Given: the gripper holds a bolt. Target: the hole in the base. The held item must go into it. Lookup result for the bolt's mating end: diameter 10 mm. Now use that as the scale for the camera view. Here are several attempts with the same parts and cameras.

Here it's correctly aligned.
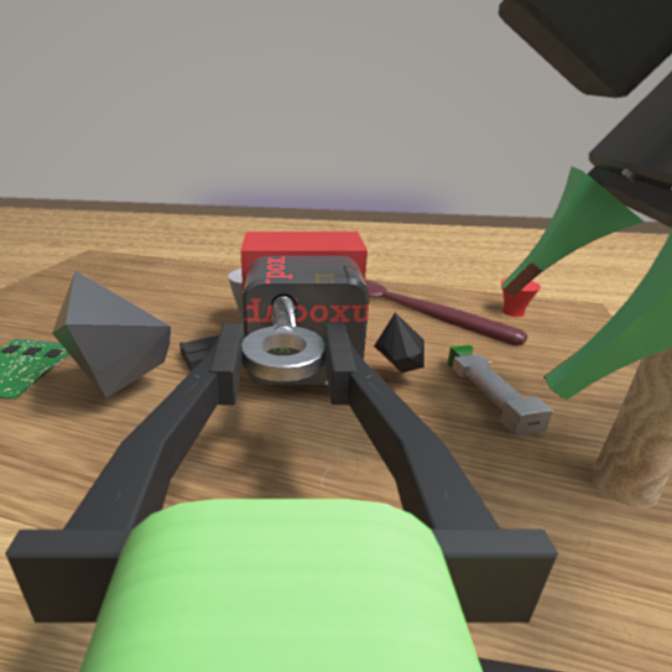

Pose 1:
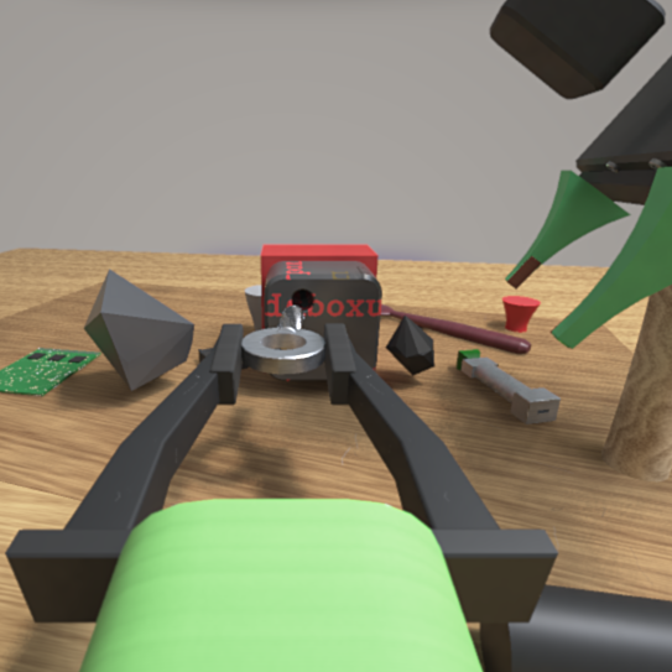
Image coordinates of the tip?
(293, 315)

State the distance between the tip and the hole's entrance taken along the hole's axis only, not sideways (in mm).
15.2 mm

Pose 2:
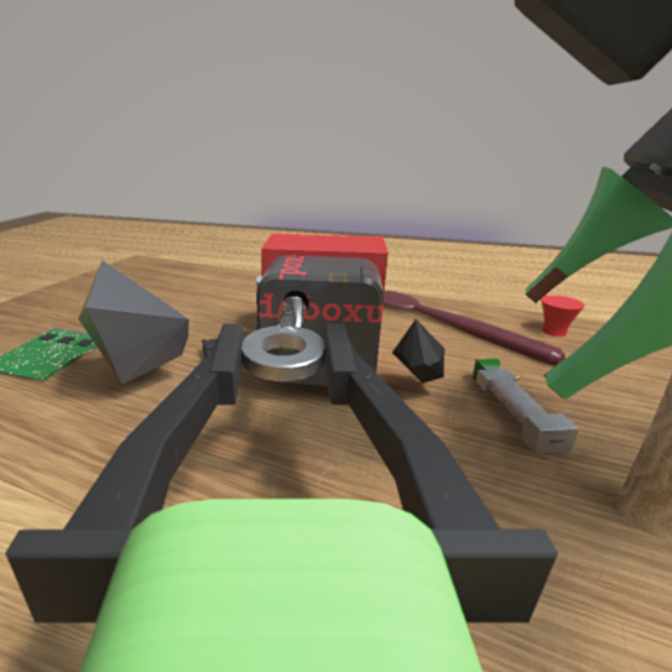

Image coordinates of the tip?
(294, 306)

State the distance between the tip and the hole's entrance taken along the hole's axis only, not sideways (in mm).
1.3 mm

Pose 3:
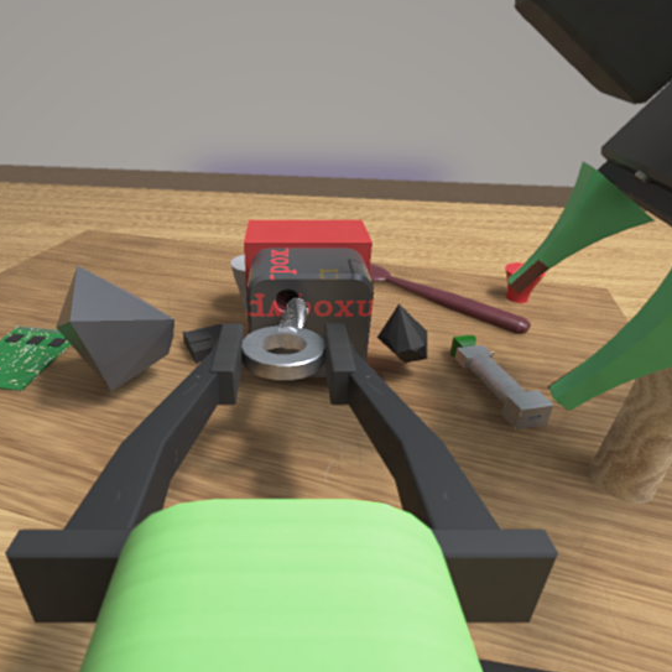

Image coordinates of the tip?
(297, 308)

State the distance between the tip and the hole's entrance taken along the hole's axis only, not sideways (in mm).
1.1 mm

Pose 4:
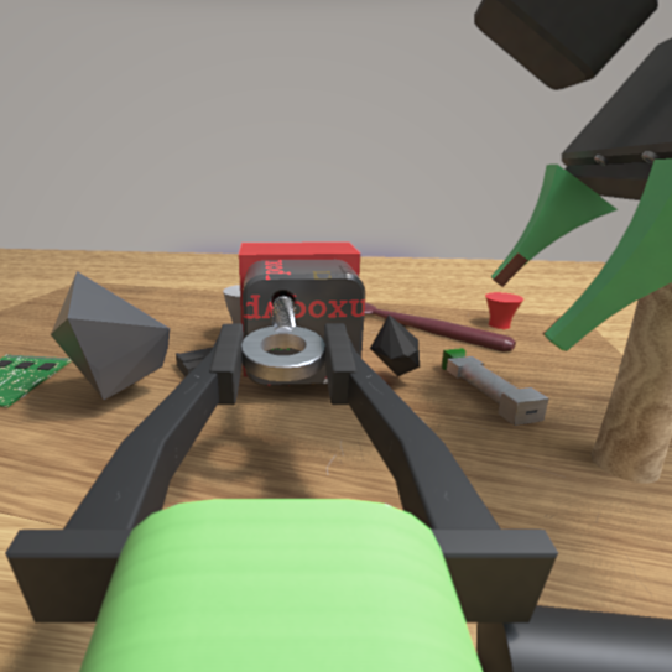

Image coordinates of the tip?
(283, 306)

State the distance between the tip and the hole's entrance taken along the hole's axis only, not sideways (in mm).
5.6 mm

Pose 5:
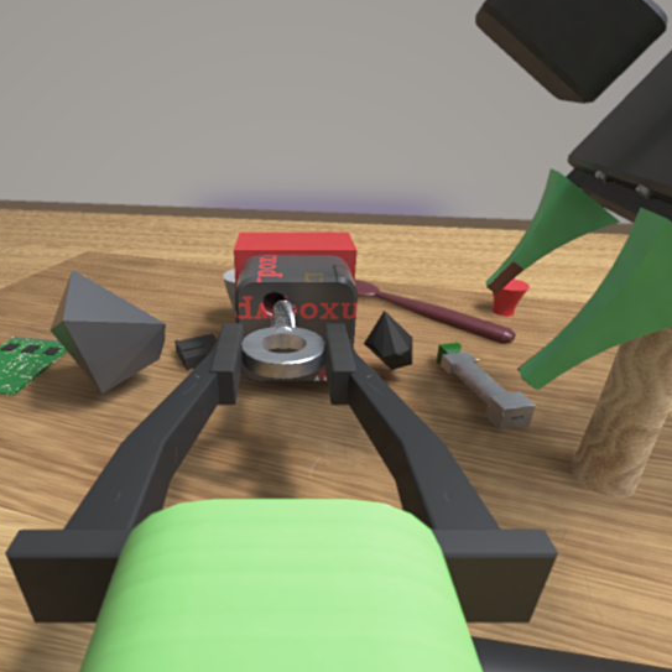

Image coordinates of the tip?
(283, 310)

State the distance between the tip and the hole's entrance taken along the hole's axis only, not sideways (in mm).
6.6 mm

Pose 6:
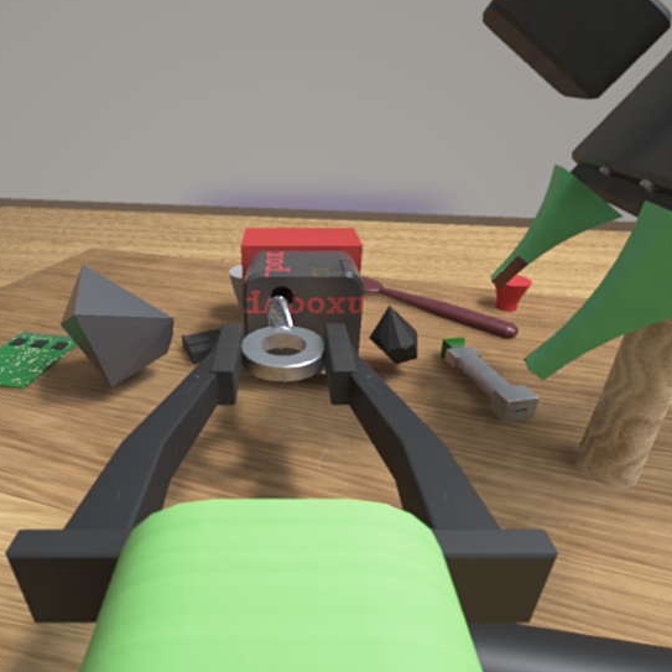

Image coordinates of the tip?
(278, 306)

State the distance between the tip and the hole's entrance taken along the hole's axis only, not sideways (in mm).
10.6 mm

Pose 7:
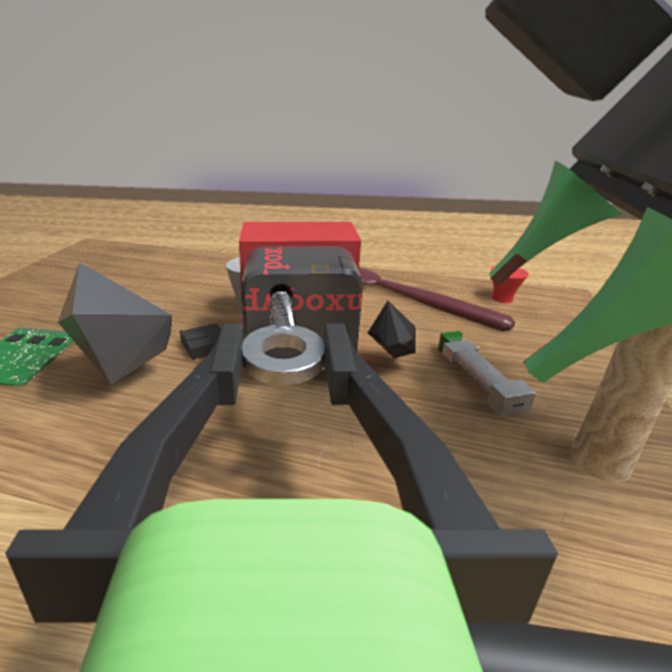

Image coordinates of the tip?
(280, 301)

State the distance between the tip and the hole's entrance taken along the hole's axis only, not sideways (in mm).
10.7 mm
